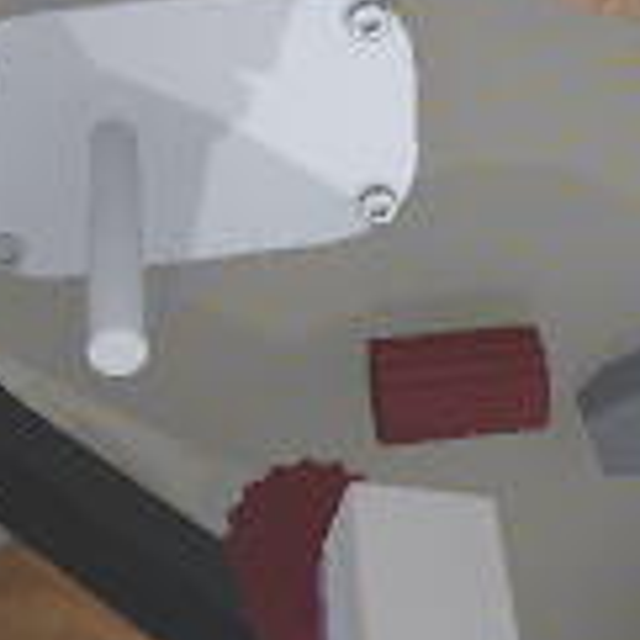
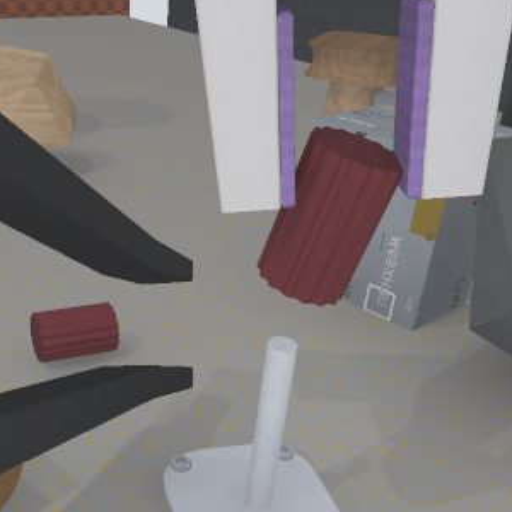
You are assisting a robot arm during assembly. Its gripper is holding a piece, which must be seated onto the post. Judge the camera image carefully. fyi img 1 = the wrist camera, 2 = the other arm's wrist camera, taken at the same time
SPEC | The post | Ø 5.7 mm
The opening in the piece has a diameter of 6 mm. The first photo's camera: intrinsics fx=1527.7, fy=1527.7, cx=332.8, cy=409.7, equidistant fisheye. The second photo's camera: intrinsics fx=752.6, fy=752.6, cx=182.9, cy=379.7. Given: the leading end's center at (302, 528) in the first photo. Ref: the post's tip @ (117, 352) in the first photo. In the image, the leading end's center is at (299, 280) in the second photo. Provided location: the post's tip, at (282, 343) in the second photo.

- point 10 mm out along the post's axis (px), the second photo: (289, 296)
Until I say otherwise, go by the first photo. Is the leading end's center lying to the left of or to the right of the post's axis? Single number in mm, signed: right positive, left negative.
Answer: +15
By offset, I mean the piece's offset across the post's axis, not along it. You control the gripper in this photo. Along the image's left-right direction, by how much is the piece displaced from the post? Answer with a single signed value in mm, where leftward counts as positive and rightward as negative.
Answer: -15 mm
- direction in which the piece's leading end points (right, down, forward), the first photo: [-0.24, -0.46, 0.86]
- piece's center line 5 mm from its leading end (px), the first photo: (315, 558)
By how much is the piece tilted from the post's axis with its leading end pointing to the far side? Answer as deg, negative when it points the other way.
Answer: +12
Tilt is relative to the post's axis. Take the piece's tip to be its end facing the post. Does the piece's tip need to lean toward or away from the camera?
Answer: It needs to lean toward the camera.
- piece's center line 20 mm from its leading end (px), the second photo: (353, 161)
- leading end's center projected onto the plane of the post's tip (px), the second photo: (281, 390)
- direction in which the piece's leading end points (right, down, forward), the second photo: [-0.29, 0.76, 0.58]
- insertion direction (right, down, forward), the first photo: [-0.13, -0.65, 0.75]
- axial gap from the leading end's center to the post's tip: 21 mm
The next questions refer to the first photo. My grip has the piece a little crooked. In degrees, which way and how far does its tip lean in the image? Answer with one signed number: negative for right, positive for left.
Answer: 7°
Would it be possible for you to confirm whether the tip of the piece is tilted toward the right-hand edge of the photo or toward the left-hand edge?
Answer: It is tilted toward the left-hand edge.
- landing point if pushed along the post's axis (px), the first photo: (279, 379)
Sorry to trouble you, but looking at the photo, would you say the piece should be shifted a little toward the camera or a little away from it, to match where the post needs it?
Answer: toward
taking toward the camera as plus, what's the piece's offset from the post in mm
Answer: -5 mm
